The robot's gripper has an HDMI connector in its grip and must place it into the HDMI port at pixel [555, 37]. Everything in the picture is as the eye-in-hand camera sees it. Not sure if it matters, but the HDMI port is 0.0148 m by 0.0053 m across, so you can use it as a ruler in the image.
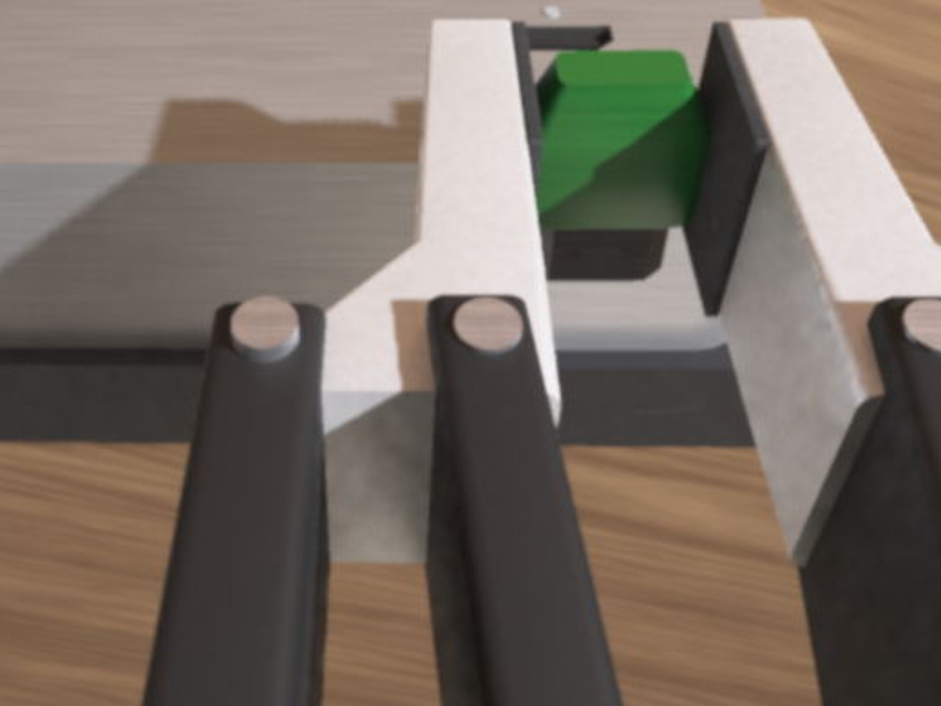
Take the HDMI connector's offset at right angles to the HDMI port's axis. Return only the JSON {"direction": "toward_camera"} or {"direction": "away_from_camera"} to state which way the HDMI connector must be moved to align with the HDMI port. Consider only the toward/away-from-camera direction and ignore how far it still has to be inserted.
{"direction": "away_from_camera"}
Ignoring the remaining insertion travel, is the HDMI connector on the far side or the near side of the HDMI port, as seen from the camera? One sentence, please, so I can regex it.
It is on the near side.
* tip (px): x=592, y=267
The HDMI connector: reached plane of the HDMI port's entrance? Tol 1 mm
yes
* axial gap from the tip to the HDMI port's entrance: 0.3 mm
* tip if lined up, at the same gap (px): x=556, y=36
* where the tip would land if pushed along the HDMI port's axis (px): x=592, y=269
